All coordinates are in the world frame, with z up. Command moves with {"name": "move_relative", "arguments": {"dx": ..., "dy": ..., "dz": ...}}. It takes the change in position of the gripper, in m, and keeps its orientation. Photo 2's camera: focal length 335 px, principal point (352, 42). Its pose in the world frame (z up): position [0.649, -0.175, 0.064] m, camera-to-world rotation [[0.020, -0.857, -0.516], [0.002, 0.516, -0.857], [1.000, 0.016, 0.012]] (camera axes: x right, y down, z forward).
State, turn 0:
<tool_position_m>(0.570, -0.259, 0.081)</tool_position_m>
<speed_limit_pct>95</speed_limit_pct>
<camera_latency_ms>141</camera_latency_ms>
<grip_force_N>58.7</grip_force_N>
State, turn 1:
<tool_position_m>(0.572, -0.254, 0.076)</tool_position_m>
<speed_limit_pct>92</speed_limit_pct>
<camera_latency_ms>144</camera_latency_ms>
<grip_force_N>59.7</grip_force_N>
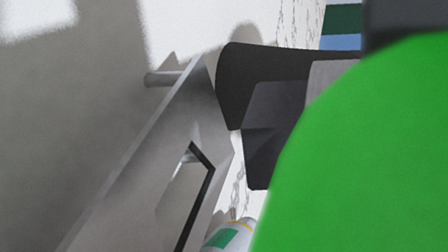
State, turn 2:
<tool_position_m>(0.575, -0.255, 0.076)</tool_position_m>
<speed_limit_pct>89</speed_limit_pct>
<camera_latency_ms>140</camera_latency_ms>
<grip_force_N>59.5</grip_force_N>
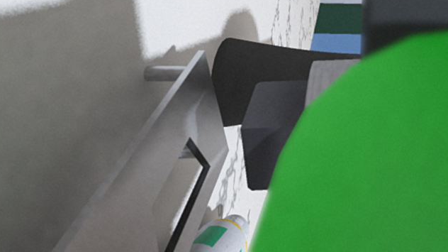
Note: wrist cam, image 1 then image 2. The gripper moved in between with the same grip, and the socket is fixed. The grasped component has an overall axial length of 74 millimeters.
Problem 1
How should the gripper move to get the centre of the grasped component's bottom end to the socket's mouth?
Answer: {"name": "move_relative", "arguments": {"dx": -0.013, "dy": 0.013, "dz": -0.019}}
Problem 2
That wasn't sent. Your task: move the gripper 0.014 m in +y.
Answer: {"name": "move_relative", "arguments": {"dx": 0.000, "dy": 0.014, "dz": 0.000}}
